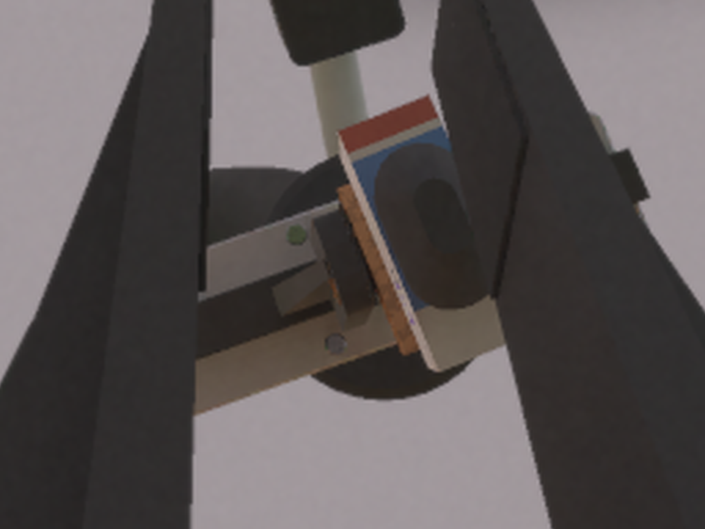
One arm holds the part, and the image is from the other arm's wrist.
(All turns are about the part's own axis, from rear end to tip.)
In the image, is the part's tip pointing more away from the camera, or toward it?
Toward

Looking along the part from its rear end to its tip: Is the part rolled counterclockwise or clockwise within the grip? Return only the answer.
Clockwise

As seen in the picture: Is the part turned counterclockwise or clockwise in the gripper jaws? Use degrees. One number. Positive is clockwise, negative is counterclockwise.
-2
